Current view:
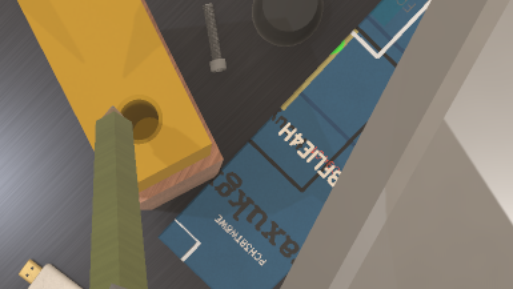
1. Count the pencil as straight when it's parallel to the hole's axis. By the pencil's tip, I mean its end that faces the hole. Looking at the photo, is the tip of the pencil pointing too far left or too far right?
It's pointing too far left.
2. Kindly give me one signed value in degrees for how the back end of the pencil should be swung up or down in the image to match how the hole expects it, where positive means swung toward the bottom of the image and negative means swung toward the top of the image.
-20°
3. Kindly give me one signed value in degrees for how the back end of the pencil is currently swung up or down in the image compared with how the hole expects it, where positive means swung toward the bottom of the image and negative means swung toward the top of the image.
+20°
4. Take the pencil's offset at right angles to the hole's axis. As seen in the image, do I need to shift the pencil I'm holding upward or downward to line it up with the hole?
downward
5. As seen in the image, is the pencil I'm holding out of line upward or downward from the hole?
upward
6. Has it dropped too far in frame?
No
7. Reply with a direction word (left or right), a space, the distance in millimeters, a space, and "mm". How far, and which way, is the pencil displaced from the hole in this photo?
left 4.9 mm
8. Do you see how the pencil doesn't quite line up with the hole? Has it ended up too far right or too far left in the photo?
It's ended up too far left.
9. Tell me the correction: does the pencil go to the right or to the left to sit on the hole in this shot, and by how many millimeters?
To the right, 4.9 millimeters
